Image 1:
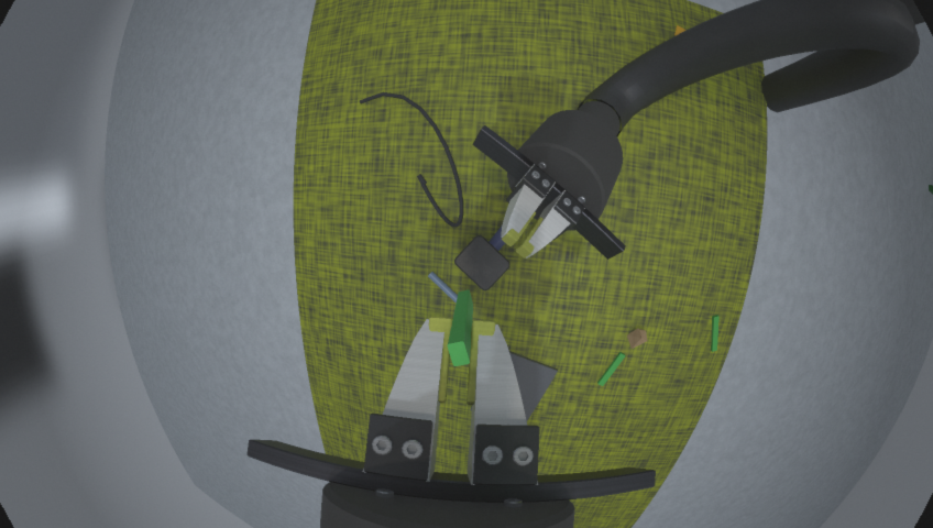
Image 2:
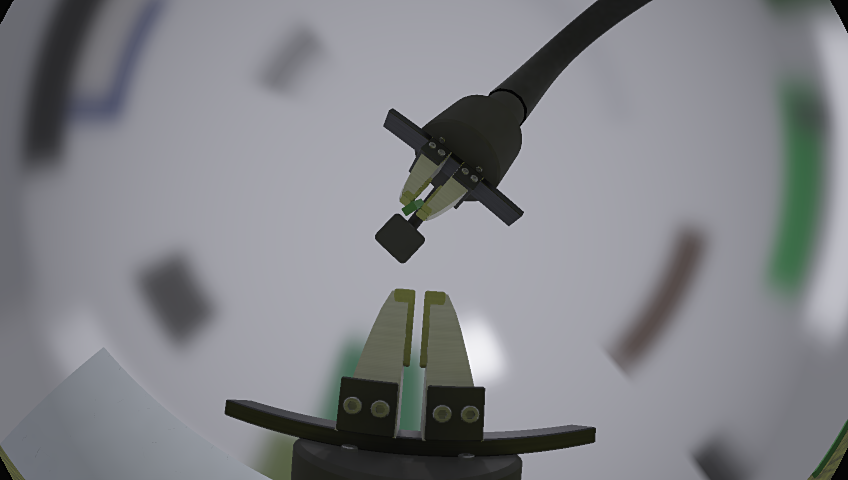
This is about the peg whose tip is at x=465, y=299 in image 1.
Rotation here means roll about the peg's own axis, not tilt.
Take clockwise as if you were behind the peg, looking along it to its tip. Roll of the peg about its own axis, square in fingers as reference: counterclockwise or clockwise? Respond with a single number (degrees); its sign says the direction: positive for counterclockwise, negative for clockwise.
18

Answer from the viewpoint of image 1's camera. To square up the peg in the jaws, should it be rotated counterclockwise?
No

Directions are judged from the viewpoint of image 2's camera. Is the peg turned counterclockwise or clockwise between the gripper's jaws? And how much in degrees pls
Clockwise, 18°
